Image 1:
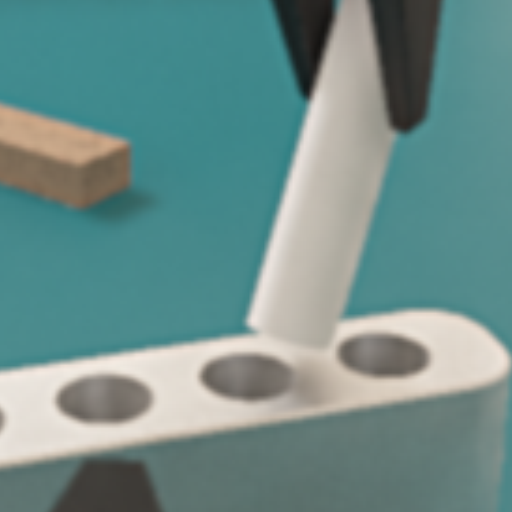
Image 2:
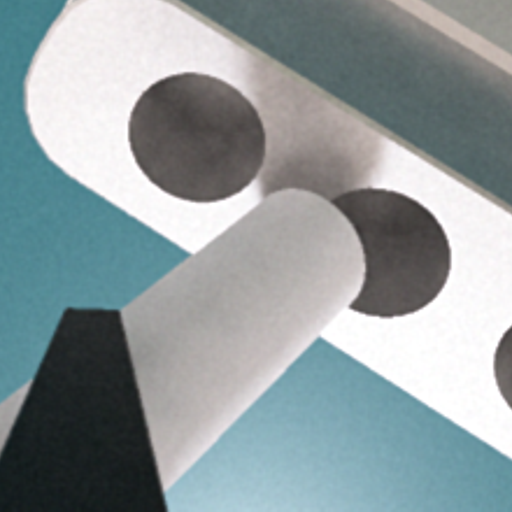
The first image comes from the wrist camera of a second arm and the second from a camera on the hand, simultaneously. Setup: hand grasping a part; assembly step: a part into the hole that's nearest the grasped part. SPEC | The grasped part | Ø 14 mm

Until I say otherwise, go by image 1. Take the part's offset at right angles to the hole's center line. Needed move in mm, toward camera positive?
4 mm
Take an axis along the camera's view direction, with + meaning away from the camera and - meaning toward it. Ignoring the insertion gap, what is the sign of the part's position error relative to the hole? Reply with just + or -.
+
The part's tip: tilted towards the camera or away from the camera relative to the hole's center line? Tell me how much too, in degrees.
15° towards
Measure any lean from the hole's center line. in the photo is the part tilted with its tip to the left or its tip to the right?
left
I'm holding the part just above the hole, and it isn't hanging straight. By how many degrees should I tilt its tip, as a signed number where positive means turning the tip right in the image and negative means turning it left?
15°
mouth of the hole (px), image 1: [247, 376]
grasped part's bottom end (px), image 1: [290, 333]
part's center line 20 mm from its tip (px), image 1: [324, 217]
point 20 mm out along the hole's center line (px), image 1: [249, 265]
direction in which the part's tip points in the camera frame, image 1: [-0.26, 0.96, 0.13]
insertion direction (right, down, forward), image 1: [0.01, 0.93, 0.36]
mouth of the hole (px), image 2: [378, 253]
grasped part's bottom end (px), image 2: [305, 251]
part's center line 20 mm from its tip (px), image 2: [211, 334]
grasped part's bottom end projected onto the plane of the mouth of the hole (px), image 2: [310, 225]
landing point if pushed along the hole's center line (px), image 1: [289, 364]
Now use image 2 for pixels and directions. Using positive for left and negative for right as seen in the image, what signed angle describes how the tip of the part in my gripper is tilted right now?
-21°
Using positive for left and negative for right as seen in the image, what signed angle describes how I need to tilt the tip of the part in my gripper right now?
21°
